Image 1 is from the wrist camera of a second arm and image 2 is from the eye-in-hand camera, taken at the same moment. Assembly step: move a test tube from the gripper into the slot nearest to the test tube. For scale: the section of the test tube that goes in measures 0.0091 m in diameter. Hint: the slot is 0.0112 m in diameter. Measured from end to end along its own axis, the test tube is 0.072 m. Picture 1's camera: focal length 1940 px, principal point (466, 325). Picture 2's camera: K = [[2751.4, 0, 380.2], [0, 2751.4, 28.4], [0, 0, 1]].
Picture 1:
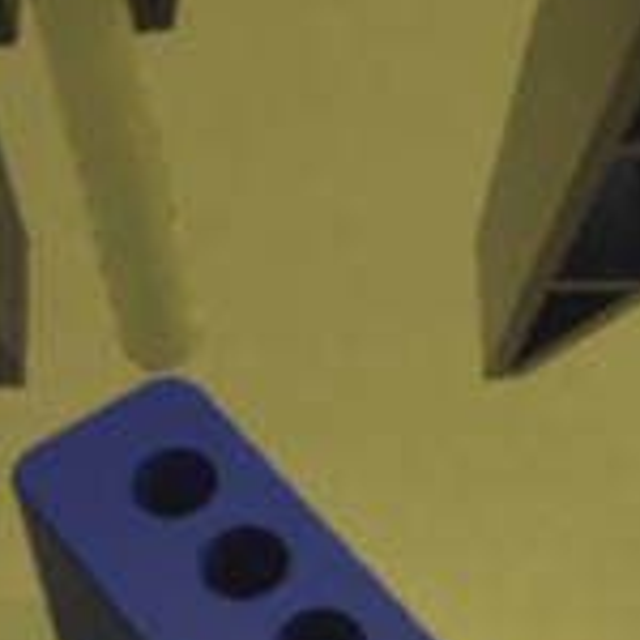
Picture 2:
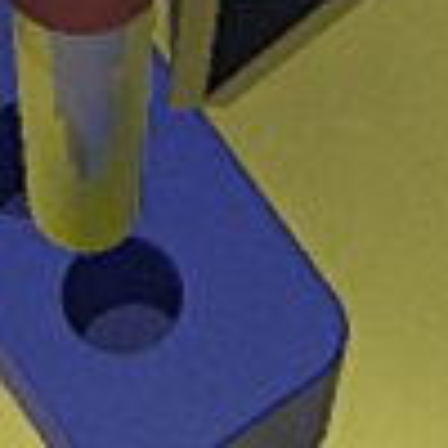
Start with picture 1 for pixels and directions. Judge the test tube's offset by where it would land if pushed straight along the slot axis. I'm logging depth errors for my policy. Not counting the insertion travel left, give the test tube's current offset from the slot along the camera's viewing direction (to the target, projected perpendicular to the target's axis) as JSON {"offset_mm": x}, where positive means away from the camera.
{"offset_mm": -2.2}
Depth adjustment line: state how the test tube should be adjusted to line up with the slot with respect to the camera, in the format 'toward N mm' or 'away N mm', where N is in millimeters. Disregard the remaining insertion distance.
away 2.2 mm
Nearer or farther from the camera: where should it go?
farther
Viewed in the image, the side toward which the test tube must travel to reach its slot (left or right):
Left
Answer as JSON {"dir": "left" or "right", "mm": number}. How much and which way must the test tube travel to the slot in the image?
{"dir": "left", "mm": 1.6}
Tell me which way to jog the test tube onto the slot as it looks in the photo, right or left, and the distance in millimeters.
Left, 1.6 millimeters
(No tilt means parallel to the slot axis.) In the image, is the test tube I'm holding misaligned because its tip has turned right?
Yes
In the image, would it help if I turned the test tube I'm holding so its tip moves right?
No
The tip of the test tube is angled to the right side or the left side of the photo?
It is angled to the right side.
